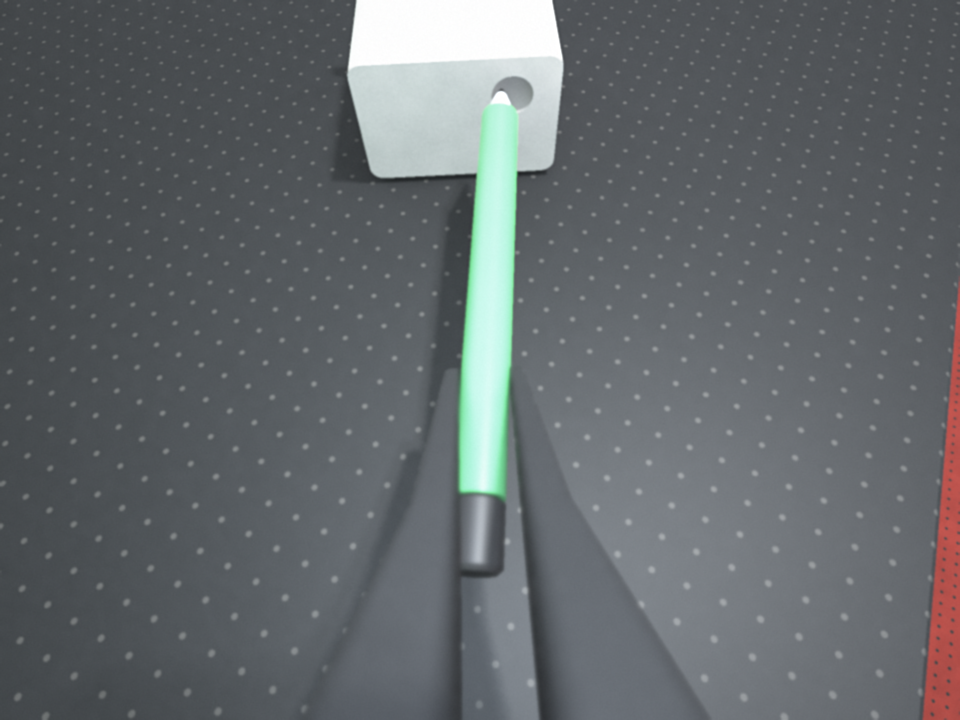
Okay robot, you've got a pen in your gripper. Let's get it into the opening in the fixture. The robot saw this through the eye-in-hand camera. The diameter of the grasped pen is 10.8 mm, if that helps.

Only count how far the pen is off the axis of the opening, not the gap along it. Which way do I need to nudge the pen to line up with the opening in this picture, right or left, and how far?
Right, 3.3 mm
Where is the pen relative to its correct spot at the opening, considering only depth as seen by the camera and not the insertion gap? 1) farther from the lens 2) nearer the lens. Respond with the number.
2
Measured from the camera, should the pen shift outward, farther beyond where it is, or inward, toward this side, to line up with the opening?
Outward
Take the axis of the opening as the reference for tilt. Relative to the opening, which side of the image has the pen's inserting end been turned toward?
Right
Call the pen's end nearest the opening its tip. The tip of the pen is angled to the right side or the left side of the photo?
It is angled to the right side.
